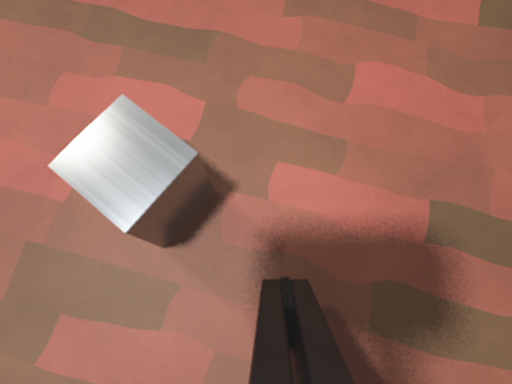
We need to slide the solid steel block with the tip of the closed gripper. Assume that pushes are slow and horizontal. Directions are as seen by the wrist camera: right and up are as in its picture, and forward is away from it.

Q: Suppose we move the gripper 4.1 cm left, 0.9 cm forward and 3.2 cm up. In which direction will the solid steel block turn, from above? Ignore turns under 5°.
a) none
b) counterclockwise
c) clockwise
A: a

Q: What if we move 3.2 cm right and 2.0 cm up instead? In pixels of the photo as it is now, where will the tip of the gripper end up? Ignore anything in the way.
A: [382, 236]

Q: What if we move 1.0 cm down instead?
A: [283, 328]

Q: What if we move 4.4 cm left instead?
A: [148, 296]
